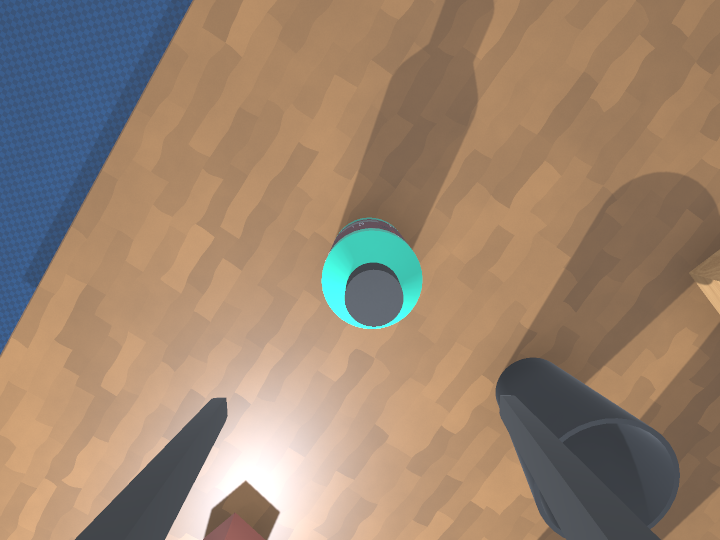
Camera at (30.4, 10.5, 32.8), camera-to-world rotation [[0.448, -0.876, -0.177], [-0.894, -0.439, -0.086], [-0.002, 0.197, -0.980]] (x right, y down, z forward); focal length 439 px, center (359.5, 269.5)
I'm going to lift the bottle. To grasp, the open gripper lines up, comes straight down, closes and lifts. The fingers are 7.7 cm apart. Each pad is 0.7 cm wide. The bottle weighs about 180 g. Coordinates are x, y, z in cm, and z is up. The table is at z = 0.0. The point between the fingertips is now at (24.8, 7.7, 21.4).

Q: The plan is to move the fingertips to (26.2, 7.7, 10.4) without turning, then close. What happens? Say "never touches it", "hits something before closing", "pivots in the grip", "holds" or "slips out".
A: holds
